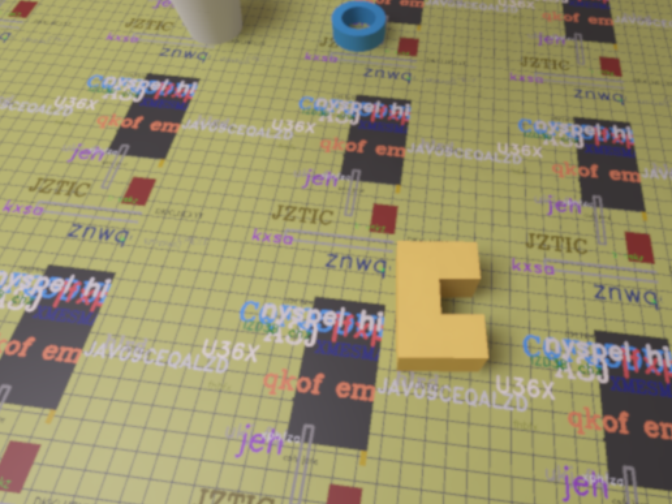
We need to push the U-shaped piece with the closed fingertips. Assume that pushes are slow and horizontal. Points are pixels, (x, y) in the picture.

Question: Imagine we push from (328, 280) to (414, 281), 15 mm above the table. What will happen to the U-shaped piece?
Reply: It slides, and turns clockwise by about 15° (seen from above).

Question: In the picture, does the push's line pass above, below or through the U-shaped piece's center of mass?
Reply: Above it

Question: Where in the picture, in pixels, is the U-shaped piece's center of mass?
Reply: (433, 305)
